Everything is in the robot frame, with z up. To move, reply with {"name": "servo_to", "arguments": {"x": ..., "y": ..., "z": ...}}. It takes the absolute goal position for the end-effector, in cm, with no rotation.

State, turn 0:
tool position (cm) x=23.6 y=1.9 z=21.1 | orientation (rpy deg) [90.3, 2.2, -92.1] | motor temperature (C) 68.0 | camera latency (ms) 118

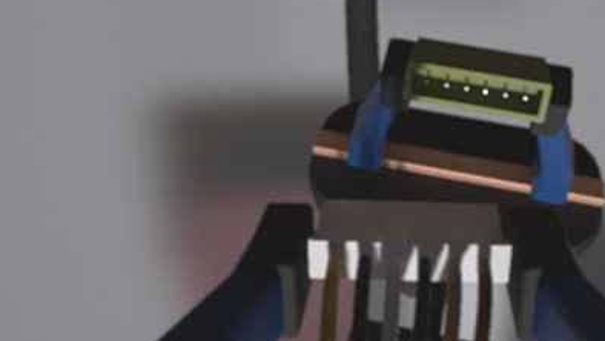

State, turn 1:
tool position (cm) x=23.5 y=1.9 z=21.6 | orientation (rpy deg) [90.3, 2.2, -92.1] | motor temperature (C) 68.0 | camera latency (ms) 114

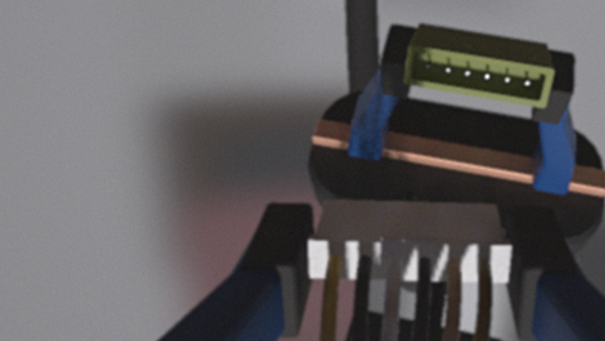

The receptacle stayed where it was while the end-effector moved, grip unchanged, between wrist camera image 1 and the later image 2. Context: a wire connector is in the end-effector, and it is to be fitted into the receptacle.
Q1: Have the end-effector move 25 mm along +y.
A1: {"name": "servo_to", "arguments": {"x": 23.5, "y": 4.4, "z": 21.6}}
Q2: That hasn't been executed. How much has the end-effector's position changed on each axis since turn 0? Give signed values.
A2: x=-0.1 y=0.0 z=0.5
